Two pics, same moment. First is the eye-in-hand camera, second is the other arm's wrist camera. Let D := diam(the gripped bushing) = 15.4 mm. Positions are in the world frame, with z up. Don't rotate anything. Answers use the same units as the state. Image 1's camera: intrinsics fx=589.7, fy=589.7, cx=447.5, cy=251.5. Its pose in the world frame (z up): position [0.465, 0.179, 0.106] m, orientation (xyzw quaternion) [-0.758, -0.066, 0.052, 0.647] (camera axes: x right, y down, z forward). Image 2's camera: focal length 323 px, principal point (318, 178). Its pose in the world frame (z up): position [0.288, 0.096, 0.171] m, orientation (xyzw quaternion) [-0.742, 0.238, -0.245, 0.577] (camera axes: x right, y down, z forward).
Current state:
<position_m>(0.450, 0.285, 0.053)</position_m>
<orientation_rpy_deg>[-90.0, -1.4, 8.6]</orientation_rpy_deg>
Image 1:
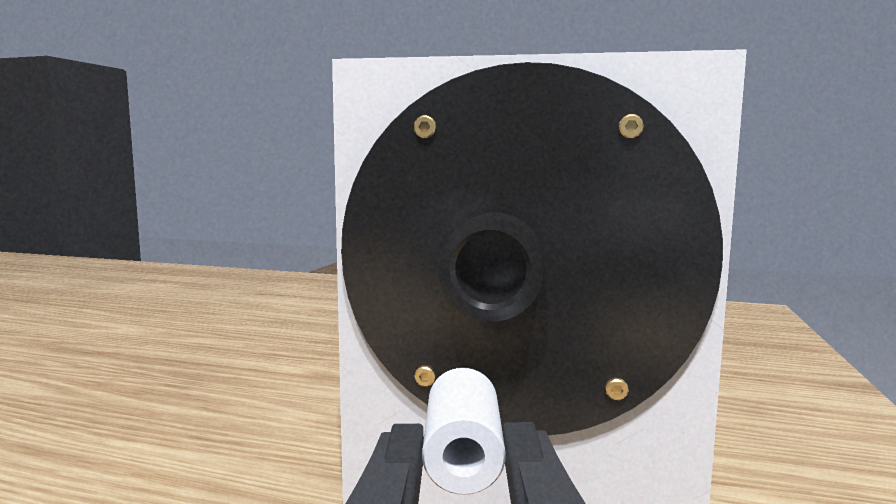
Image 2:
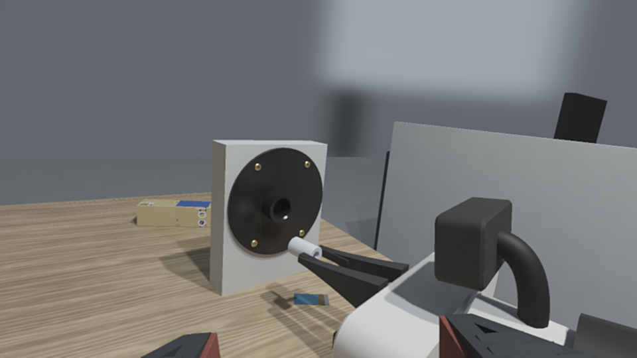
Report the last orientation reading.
[-90.0, -1.4, 8.6]
